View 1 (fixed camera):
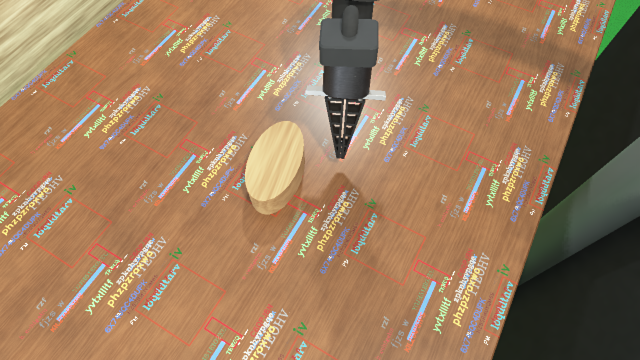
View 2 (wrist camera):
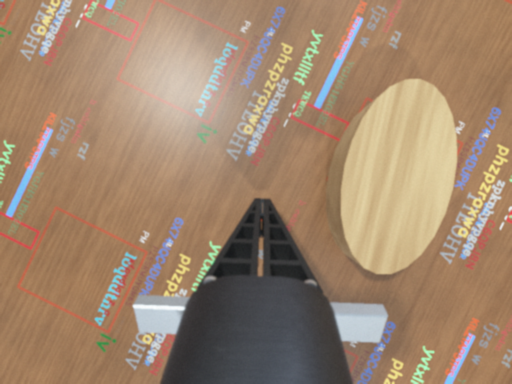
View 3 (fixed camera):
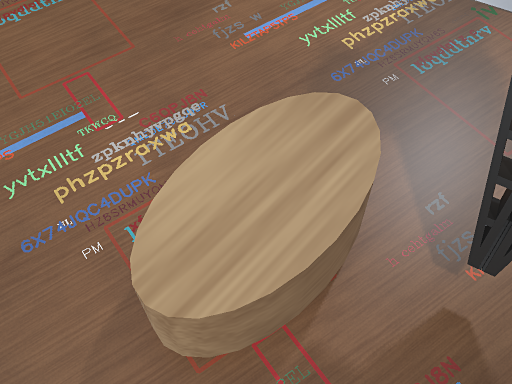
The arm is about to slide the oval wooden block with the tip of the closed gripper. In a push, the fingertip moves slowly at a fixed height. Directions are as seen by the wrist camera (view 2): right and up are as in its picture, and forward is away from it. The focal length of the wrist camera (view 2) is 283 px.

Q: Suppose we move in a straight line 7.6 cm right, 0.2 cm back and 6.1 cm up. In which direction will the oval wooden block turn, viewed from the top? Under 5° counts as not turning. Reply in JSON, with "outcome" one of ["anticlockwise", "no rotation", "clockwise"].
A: {"outcome": "clockwise"}

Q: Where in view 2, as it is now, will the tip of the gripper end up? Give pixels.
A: (379, 115)

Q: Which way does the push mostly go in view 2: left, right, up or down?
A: right

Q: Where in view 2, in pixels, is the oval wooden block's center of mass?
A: (384, 178)
